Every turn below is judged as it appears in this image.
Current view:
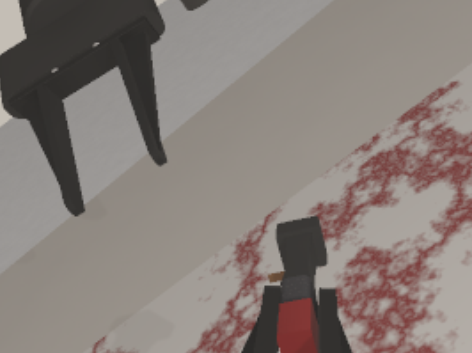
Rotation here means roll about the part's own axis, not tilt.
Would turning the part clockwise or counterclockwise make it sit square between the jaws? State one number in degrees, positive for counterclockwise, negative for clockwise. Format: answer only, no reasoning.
-15
